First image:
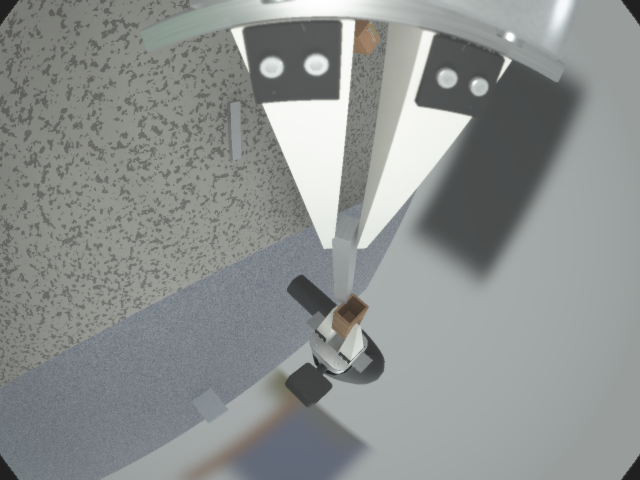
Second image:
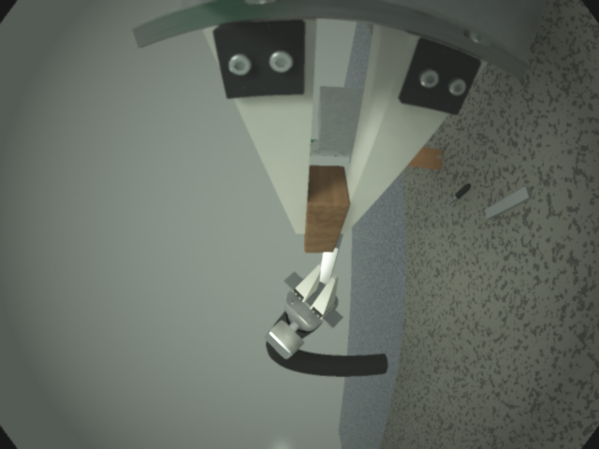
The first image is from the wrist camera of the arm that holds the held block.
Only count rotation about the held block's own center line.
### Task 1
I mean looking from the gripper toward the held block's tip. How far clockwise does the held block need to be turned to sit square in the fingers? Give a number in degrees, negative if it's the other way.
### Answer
-24

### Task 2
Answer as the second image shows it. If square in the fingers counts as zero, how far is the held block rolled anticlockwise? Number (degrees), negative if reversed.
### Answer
24
